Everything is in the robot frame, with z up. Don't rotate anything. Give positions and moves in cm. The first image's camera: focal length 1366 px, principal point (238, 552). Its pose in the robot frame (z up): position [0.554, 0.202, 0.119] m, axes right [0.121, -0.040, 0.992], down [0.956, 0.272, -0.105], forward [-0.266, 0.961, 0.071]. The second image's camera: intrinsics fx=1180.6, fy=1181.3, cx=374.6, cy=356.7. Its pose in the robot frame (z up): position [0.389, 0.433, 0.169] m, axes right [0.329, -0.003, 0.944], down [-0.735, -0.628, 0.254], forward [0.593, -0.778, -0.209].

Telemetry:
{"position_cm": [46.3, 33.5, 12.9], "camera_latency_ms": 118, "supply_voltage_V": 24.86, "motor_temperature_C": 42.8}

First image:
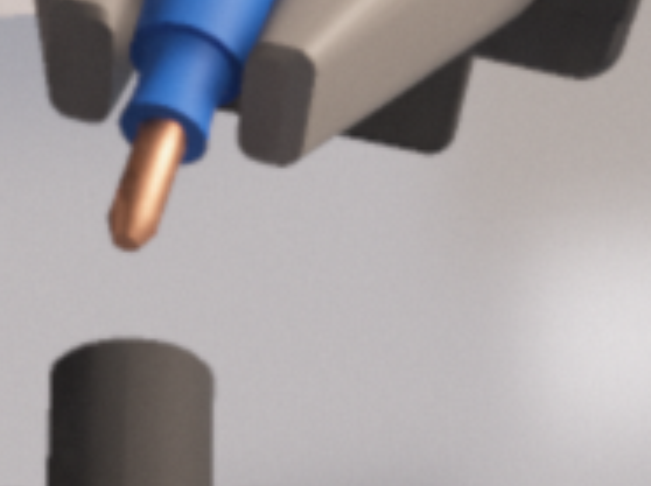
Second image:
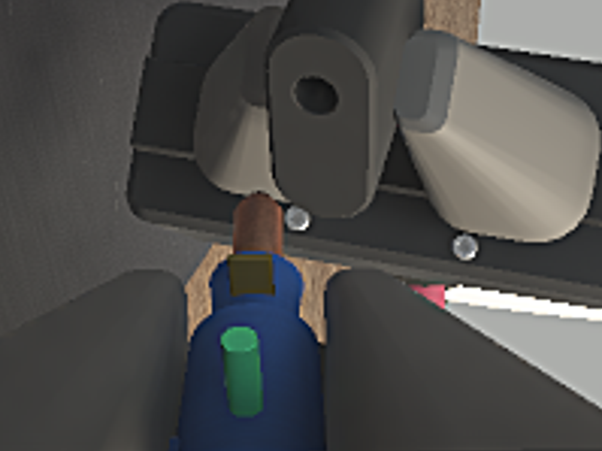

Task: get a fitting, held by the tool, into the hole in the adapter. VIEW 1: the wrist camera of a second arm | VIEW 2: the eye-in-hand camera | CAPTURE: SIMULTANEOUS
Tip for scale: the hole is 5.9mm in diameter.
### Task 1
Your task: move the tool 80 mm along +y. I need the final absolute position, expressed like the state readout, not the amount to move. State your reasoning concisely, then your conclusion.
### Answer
Now at [46.3, 33.5, 12.9]
Move by [0.0, 8.0, 0.0]
x: 46.3 + 0.0 = 46.3
y: 33.5 + 8.0 = 41.5
z: 12.9 + 0.0 = 12.9
=> [46.3, 41.5, 12.9]
